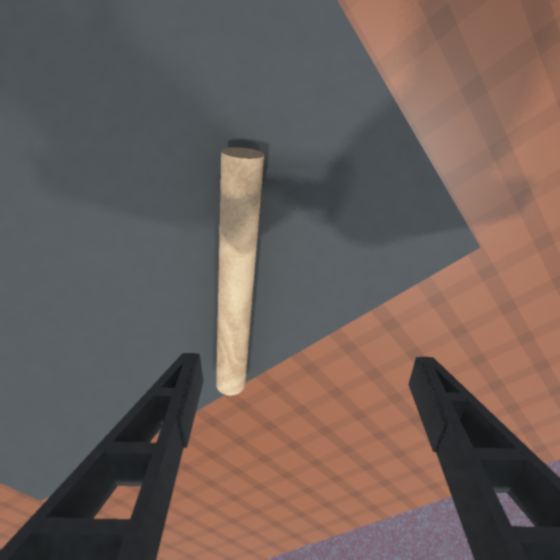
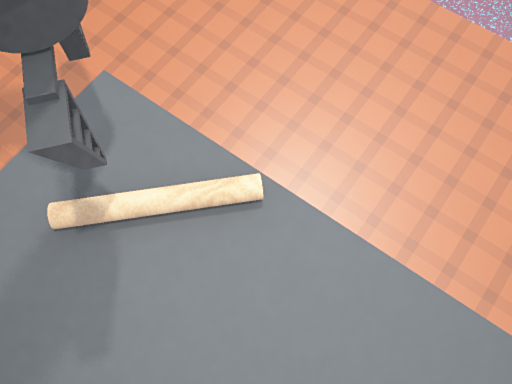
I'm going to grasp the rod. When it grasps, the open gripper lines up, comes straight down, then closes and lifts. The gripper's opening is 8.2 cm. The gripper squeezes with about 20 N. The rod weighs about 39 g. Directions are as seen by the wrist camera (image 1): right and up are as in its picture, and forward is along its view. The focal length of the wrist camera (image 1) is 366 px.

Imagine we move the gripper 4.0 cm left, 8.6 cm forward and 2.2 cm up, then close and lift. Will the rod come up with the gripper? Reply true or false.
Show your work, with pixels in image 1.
Open fingertips: [167, 299] and [298, 301]
Their height above the table: 1.8 cm
Way in: clear.
The fingers overlap it by 0.4 cm from their tips.
They meet a corner or a slope.
That's too steep for friction to hold.
Answer: false

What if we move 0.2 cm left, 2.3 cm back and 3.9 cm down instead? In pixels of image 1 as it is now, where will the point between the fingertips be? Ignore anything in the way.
[306, 505]

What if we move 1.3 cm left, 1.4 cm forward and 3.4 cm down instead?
[274, 440]

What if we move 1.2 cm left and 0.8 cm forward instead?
[275, 364]

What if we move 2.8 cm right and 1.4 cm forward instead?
[370, 361]

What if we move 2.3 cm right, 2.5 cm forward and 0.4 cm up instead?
[353, 346]

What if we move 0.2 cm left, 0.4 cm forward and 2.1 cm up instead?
[301, 313]

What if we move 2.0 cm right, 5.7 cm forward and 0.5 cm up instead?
[336, 333]

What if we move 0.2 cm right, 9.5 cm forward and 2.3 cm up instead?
[298, 298]
